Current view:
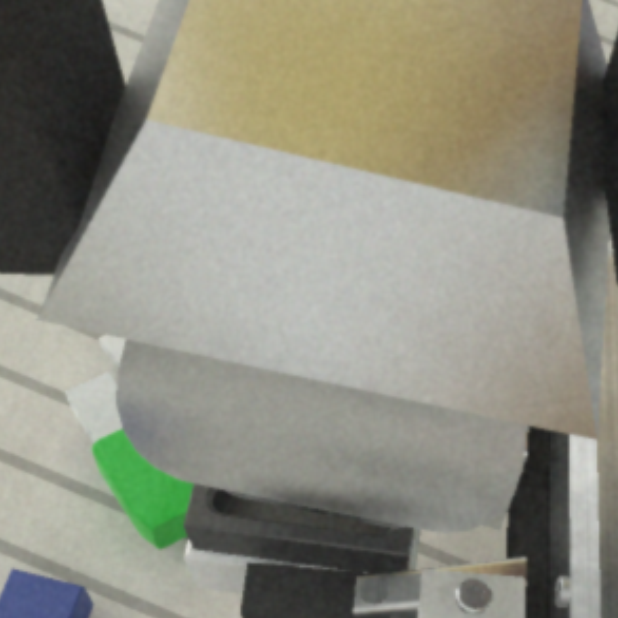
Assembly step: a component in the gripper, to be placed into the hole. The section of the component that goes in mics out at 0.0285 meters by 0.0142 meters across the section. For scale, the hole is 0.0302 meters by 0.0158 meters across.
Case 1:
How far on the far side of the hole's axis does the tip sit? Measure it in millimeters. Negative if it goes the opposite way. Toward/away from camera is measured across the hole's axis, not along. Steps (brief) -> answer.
Tip at (322, 474), hole at (307, 479)
Gap along the axis ≈ 9.4 mm
Pushed straight in, it lands at (324, 504)
Its miss has a component of 26.5 px nearer to the camera
Scale that way ≈ 5.29 px/mm
Offset = 26.5 / 5.29 = 5.0 mm
Answer: -5.0
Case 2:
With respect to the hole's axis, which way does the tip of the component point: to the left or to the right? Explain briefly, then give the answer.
Tip at (322, 474)
50 mm back along its center line: (362, 203)
If it were straight, that would be at (304, 195)
The difference has a component of 57.6 px to the right
At about 10.52 px/mm, that's 57.6 / 10.52 = 5.5 mm
Its rear end leans asin(5.5 / 50) = 6° that way, so its tip points to the left
Answer: left
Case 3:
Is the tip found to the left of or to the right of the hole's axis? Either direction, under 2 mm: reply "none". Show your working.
Tip at (322, 474), hole at (307, 479)
Gap along the axis ≈ 9.4 mm
Pushed straight in, it lands at (324, 504)
Its miss has a component of 15.3 px to the right
Scale that way ≈ 6.03 px/mm
Offset = 15.3 / 6.03 = 2.5 mm
Answer: right
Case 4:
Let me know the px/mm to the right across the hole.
6.0
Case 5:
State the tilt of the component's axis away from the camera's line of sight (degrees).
31°
